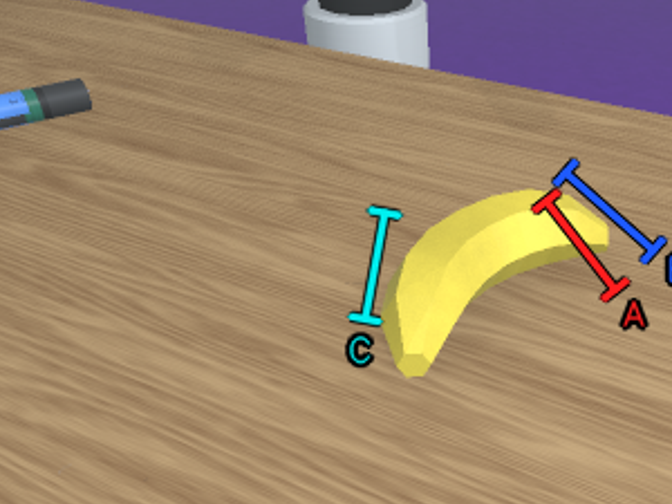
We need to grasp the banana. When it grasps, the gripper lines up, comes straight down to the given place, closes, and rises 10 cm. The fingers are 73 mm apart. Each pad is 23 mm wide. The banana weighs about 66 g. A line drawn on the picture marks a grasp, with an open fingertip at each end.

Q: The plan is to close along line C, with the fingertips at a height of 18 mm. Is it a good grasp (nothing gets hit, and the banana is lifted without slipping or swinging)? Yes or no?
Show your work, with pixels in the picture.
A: Open fingertips: (384, 212) and (365, 319)
Way in: clear.
The fingers overlap it by 7 mm from their tips.
They meet a corner or a slope.
That's too steep for friction to hold.
Answer: No
